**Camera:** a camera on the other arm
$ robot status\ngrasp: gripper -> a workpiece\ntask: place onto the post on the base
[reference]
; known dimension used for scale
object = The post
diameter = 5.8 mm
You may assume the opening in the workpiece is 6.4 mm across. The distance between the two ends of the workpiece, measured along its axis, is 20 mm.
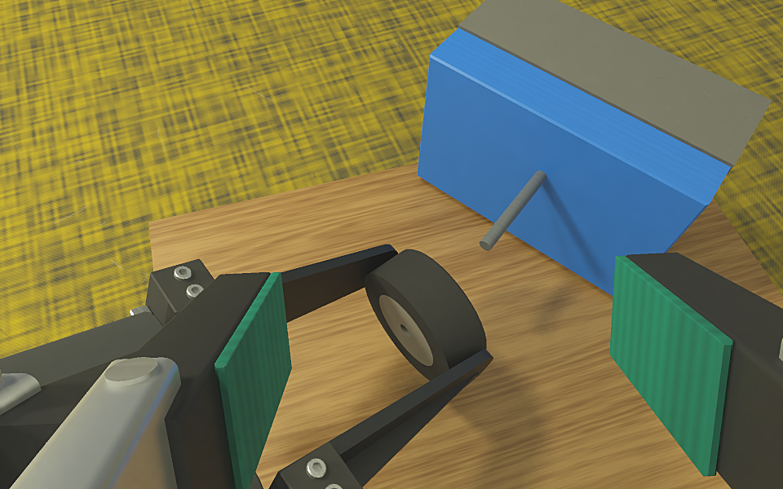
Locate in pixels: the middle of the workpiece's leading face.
[441, 303]

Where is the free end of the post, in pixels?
[485, 246]

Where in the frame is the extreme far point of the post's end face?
[482, 248]

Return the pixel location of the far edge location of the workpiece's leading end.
[428, 320]

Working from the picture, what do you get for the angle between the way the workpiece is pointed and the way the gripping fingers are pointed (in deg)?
26°

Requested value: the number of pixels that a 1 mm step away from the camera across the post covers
1.2

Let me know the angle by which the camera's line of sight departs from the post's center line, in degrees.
59°

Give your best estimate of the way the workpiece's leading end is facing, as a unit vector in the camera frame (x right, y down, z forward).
[0.78, -0.52, 0.34]

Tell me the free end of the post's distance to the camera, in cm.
24.6 cm

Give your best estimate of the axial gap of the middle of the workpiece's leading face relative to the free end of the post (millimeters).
29.0 mm

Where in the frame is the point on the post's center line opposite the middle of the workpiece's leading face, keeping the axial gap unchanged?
[446, 294]

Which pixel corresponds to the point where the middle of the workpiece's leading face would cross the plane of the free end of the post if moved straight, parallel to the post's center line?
[479, 256]

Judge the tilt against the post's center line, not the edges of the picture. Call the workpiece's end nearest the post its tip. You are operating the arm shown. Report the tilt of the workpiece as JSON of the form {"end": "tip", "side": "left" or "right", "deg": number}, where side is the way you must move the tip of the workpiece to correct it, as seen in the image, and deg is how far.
{"end": "tip", "side": "left", "deg": 14}

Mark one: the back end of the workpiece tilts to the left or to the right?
left

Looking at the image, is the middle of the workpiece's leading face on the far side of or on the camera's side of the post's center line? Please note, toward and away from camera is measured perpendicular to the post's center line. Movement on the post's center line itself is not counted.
far side
